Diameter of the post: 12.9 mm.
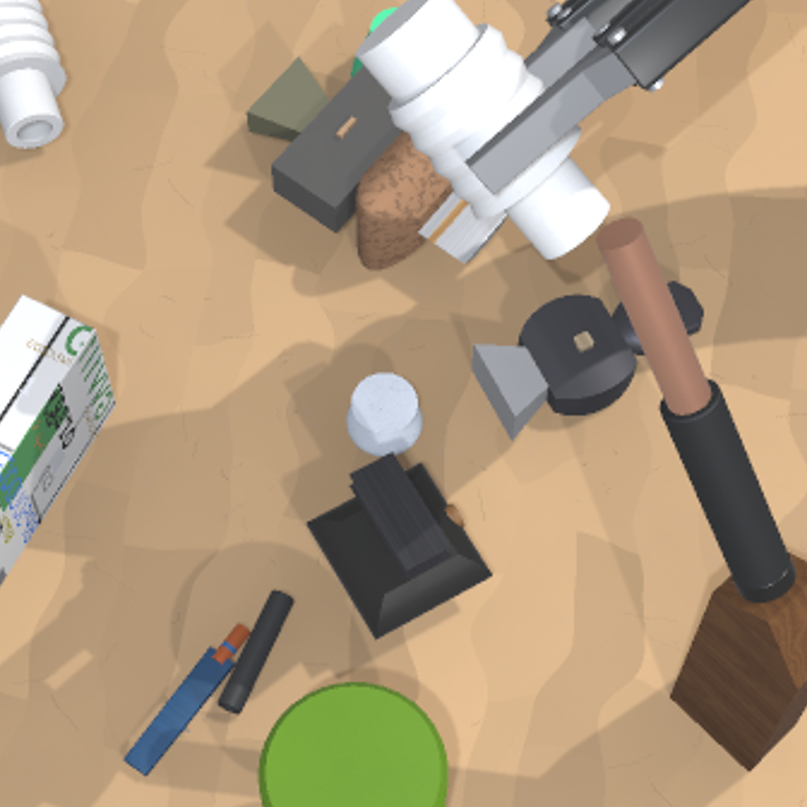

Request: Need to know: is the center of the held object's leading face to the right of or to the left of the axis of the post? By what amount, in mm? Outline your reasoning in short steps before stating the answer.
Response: Leading end at x=577, y=231, post at x=619, y=233
Gap along the axis ≈ 7.8 mm
Pushed straight on, it lands at x=587, y=253
Its miss has a component of 37.5 px left
Scale that way ≈ 3.82 px/mm
Offset = 37.5 / 3.82 = 9.8 mm
Final answer: Left, 9.8 mm

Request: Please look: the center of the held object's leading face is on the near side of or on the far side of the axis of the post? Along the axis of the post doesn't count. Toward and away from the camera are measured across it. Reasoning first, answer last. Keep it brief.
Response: Leading end at x=577, y=231, post at x=619, y=233
Gap along the axis ≈ 7.8 mm
Pushed straight on, it lands at x=587, y=253
Its miss has a component of 5.8 px to the near side
Scale that way ≈ 2.14 px/mm
Offset = 5.8 / 2.14 = 2.7 mm
Final answer: Near side

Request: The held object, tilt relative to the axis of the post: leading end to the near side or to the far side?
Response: Near side

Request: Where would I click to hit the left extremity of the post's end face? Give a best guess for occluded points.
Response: x=596, y=243

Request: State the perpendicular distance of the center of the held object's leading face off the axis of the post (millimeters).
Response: 10.2 mm
